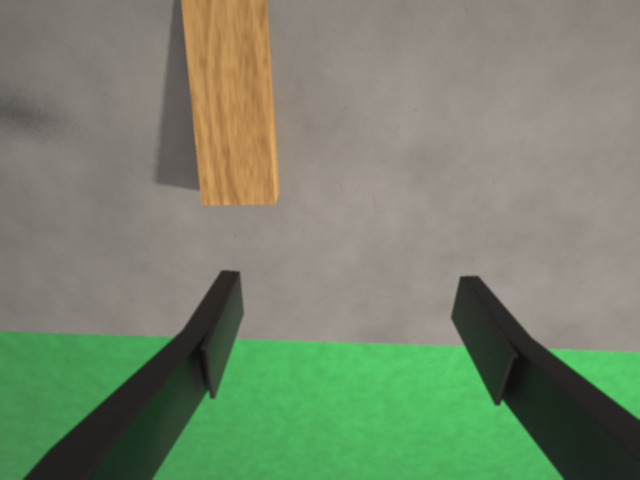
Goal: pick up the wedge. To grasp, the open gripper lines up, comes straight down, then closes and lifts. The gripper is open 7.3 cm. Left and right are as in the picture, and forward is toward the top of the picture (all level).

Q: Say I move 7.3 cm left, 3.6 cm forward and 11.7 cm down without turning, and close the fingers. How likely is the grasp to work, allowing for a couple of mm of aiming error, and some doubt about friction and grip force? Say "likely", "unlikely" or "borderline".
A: borderline
